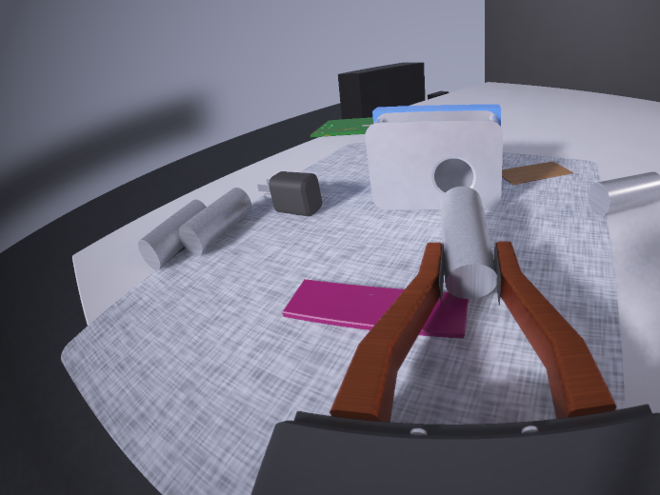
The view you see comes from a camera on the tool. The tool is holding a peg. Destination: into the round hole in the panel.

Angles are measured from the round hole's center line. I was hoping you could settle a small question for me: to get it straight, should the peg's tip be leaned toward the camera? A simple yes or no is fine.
No
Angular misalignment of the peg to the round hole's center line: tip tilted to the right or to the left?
Left
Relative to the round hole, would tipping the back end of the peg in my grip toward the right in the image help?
No
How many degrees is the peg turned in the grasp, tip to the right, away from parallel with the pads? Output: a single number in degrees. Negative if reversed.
-5
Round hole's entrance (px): (453, 177)
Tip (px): (461, 203)
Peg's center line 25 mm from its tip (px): (464, 227)
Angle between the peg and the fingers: 11°
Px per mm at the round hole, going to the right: 1.3
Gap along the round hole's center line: 45.6 mm
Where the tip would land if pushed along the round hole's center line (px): (461, 177)
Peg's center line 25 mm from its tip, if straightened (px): (460, 222)
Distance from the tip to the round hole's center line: 6.0 mm
